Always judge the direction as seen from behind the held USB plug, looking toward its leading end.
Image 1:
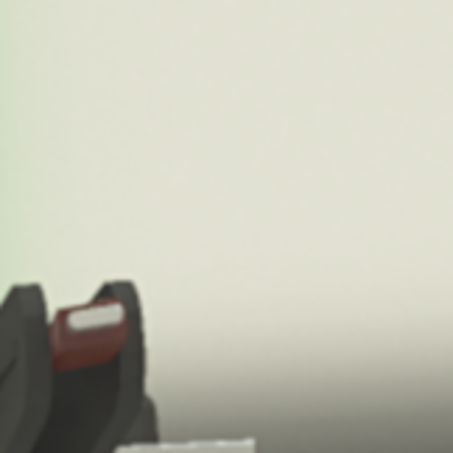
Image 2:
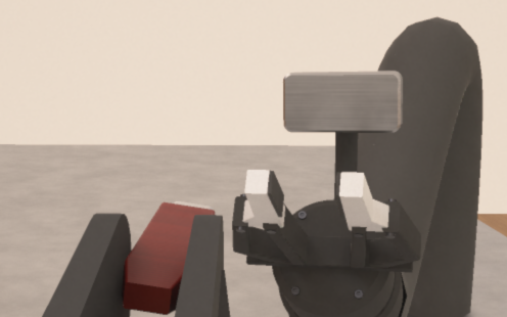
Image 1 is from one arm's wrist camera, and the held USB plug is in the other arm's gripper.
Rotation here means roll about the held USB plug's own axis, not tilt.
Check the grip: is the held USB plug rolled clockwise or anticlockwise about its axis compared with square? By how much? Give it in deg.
7 degrees clockwise
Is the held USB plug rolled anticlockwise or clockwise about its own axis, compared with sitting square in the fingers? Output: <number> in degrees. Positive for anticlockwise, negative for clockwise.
-7
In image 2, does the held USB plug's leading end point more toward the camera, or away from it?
Away
